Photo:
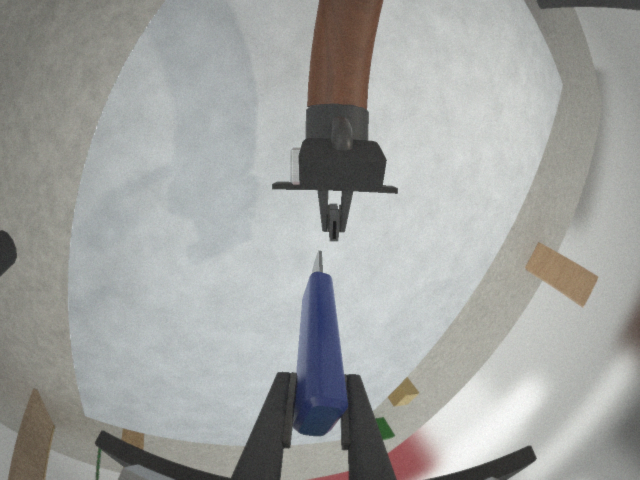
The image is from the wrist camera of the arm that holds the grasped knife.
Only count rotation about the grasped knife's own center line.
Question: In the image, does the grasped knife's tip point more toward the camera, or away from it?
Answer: Away
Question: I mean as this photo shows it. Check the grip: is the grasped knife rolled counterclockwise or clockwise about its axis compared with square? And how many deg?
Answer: Clockwise, 16 deg
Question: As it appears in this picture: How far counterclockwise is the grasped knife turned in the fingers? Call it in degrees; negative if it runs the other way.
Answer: -16
